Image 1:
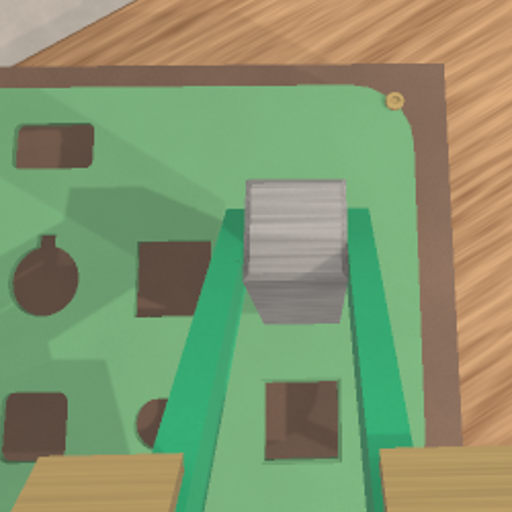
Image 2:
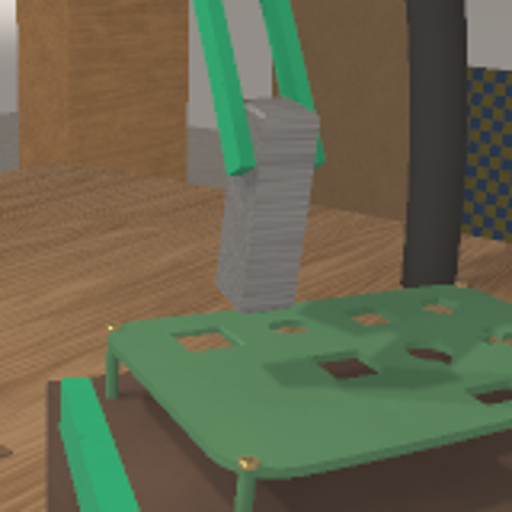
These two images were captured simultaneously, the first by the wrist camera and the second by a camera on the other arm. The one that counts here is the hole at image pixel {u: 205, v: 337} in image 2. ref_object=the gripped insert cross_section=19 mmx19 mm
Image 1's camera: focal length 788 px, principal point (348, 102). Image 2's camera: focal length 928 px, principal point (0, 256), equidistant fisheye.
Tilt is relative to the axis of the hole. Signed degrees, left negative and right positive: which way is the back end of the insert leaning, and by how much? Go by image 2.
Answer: +4°
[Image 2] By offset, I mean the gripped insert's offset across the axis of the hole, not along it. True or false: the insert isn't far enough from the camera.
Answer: True
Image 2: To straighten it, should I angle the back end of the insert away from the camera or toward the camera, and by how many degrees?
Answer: Away from the camera, 8 degrees
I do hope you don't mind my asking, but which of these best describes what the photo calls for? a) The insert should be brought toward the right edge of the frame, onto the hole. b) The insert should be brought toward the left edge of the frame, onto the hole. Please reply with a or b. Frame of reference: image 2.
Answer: b
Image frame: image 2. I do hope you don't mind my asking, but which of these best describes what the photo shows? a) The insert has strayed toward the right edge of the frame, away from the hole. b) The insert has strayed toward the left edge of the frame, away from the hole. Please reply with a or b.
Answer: a
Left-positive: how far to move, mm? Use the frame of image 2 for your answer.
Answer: 15.8 mm
